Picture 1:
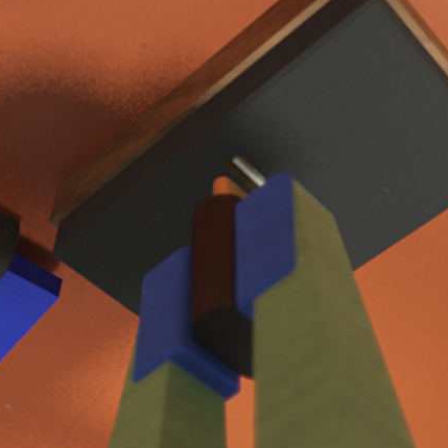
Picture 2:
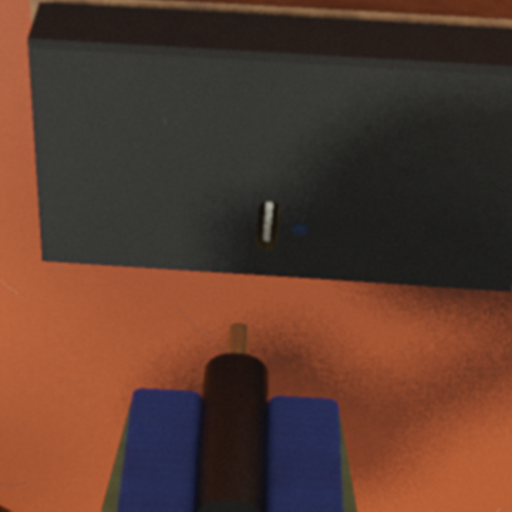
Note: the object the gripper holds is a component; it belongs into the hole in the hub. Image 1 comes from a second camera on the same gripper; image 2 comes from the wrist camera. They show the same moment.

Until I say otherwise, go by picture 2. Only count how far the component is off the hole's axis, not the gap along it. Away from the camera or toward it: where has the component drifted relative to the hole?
Away from it

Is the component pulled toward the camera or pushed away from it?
pushed

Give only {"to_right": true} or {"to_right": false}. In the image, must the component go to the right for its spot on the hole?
{"to_right": true}

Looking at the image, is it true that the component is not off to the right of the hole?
Yes
